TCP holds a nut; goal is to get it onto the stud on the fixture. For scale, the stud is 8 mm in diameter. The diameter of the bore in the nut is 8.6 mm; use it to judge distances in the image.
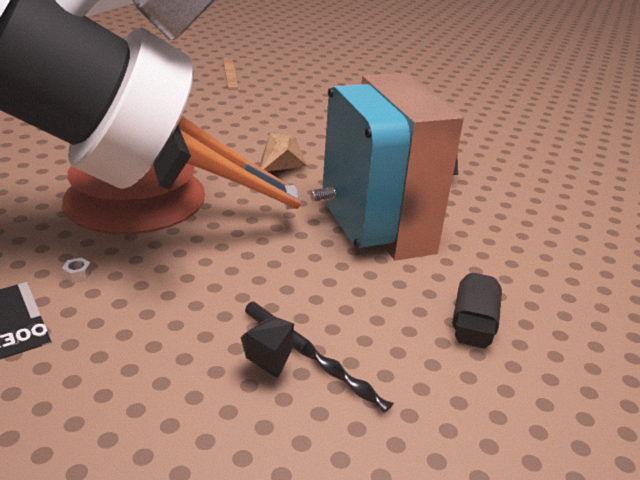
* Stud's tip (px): (312, 195)
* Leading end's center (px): (296, 196)
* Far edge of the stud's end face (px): (310, 195)
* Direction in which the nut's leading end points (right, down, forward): [0.97, -0.08, 0.23]
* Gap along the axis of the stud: 10 mm
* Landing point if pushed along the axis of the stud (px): (311, 195)
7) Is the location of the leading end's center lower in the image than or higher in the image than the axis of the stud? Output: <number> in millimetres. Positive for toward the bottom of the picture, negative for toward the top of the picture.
0
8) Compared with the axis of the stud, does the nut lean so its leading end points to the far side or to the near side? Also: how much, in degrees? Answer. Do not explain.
4 deg to the near side
